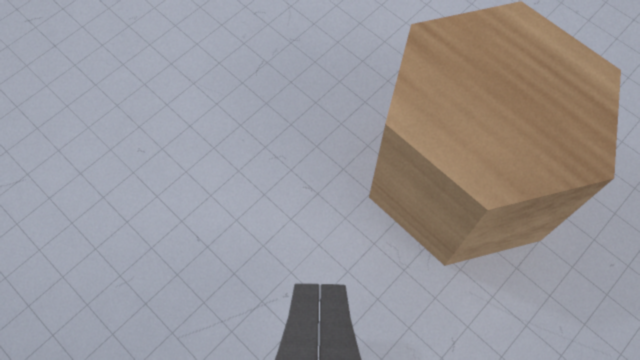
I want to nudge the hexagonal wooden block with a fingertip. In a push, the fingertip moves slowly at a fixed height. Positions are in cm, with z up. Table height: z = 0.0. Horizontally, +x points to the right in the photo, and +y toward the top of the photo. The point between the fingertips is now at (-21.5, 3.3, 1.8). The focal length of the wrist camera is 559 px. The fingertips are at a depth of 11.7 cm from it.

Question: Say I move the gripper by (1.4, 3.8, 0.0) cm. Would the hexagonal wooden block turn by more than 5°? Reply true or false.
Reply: true
